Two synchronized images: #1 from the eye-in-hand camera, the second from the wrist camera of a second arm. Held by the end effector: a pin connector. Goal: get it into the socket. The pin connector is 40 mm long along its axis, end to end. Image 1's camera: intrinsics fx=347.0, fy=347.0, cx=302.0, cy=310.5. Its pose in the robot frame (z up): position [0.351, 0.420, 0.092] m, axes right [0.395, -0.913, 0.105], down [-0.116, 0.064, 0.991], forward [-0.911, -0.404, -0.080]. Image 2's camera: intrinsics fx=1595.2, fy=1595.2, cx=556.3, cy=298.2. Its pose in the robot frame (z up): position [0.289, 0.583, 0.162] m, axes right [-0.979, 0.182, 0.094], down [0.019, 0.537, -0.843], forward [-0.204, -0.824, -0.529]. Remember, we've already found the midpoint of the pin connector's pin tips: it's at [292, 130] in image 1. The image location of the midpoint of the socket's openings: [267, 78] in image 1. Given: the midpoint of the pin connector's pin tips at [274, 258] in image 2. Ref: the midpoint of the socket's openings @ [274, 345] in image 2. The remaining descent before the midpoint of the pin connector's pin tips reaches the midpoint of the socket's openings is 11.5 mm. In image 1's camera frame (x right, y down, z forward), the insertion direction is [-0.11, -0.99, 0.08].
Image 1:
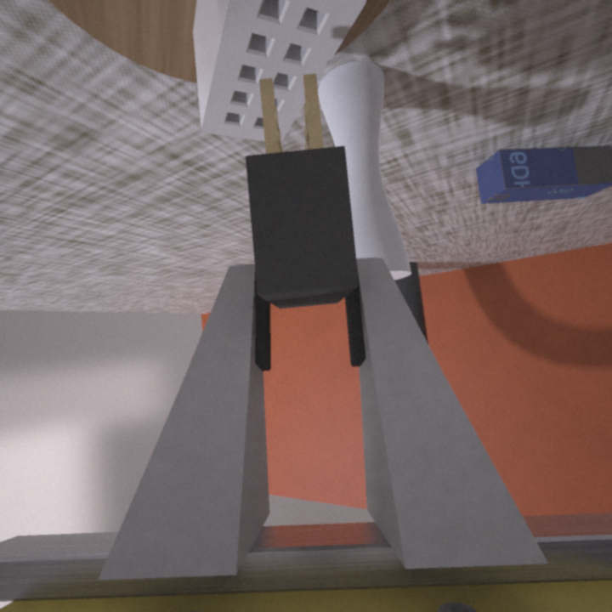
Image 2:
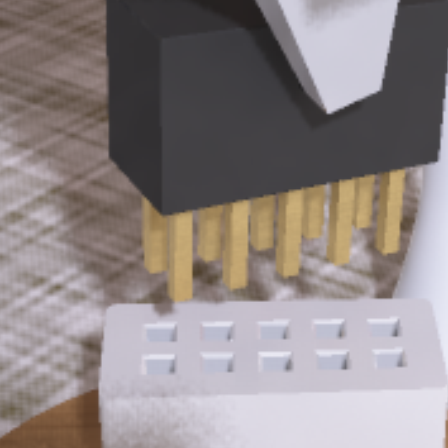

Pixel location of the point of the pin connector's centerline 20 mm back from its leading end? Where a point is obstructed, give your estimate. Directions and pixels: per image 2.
[279, 131]
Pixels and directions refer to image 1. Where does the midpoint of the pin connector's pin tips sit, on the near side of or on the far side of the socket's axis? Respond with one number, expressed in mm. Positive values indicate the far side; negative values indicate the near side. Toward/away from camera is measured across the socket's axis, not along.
2.1
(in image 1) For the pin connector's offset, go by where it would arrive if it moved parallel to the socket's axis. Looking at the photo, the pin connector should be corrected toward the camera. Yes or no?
Yes
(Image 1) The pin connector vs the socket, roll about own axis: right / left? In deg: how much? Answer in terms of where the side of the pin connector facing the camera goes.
25 deg left
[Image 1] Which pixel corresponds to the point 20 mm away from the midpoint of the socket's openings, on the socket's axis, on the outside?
[275, 162]
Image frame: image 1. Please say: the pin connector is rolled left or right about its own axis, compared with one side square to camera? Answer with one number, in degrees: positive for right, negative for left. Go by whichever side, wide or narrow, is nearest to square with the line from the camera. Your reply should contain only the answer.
0
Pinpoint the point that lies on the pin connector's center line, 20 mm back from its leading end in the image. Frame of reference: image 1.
[300, 215]
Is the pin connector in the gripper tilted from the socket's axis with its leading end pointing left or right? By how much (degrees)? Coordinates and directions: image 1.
1 deg right
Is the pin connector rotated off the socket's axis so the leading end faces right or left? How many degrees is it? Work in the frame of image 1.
1 deg right
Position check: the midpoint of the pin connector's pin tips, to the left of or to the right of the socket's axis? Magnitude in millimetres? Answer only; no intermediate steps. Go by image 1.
4.5 mm right
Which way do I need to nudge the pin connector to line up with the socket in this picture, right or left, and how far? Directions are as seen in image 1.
Left, 4.5 mm
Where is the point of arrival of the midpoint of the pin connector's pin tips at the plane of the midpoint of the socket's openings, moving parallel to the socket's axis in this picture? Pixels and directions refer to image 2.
[274, 326]
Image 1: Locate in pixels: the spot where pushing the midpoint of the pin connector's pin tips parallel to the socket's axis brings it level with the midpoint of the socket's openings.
[287, 83]
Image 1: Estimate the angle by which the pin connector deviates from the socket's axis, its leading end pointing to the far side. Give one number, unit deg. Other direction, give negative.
-2
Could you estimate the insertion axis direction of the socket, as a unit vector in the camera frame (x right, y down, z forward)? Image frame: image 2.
[-0.09, 0.84, 0.53]
